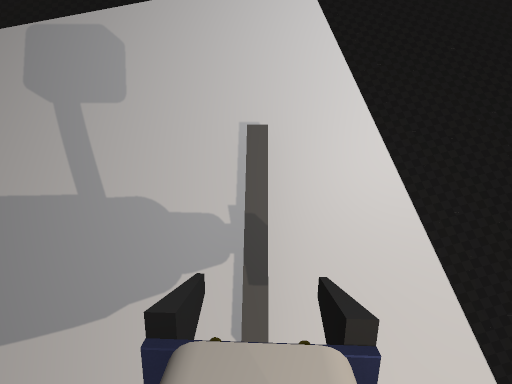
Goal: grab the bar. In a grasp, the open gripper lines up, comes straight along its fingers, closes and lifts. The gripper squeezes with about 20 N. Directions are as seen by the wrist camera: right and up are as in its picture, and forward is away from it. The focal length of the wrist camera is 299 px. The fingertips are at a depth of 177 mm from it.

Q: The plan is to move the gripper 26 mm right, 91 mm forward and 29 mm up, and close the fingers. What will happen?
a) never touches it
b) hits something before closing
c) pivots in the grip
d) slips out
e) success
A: b

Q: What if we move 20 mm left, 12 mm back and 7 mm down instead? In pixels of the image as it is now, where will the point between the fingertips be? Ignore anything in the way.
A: (225, 305)

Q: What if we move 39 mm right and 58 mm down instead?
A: (327, 382)

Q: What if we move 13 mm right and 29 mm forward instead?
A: (279, 271)

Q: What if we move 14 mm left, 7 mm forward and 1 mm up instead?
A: (239, 279)

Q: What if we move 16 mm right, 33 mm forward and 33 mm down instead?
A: (283, 317)

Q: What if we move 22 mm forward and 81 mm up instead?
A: (260, 152)

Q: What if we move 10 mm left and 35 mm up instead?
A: (244, 226)

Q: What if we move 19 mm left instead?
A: (229, 285)
